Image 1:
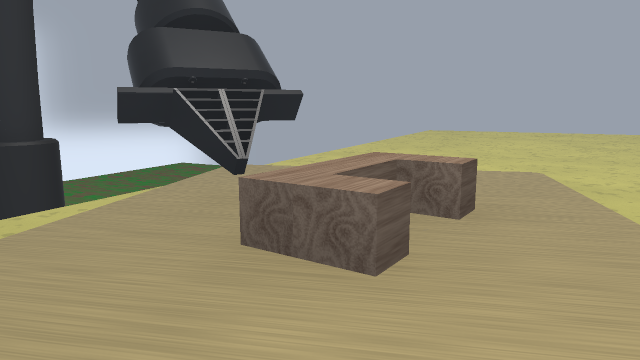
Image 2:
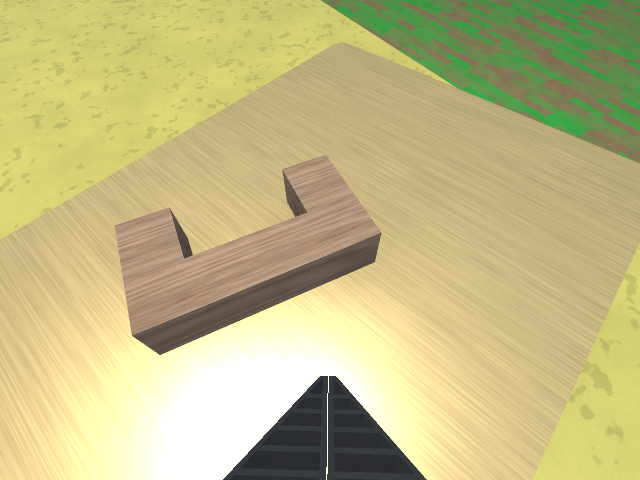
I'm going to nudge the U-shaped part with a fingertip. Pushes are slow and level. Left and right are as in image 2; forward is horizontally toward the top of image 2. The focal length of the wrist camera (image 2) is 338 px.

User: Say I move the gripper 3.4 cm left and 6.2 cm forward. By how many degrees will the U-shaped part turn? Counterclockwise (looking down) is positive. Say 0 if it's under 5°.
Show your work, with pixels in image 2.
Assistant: The push goes from (328, 389) to (259, 258).
In image 2, it goes mostly up.
The center of mass is at (254, 253). Projected to the push's height, it's at (252, 244).
The push's line passes through the center of mass.
Pushing up, through the center of mass, slides it with almost no turn.
Answer: 0
